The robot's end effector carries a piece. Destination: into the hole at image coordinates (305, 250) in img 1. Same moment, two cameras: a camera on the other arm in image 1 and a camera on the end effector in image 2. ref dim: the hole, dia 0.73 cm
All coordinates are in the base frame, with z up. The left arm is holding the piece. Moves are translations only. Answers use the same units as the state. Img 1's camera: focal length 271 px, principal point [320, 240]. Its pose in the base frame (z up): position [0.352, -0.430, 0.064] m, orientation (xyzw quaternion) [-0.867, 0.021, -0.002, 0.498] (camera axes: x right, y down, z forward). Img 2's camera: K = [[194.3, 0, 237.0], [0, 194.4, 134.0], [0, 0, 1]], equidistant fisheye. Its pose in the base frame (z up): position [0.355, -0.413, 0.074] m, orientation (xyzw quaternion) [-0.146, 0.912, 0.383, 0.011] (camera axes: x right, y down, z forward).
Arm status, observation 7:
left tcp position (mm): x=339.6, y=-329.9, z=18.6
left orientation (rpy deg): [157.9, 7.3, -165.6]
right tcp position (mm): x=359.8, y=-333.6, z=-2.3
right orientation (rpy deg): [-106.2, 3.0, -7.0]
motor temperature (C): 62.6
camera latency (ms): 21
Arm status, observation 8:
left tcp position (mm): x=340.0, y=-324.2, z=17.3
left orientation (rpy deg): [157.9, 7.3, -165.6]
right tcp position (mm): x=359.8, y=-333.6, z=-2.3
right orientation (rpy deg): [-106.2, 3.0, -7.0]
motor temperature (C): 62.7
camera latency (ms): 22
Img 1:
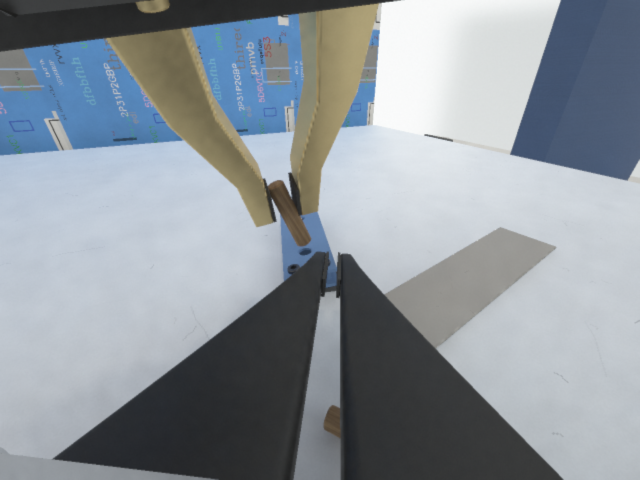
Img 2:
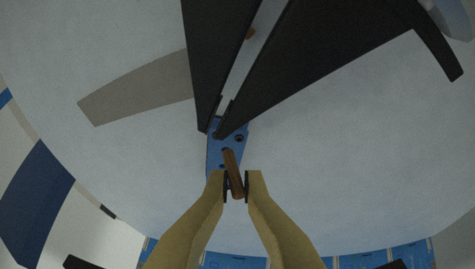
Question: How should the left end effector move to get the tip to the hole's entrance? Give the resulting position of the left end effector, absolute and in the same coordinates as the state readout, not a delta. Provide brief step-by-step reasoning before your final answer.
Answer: Now at x=340.0, y=-324.2, z=17.3
Move by x=-0.7, y=22.2, z=-18.8
x: 340.0 - 0.7 = 339.3
y: -324.2 + 22.2 = -302.0
z: 17.3 - 18.8 = -1.5
Final answer: x=339.3, y=-302.0, z=-1.5
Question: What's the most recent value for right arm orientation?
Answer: [-106.2, 3.0, -7.0]
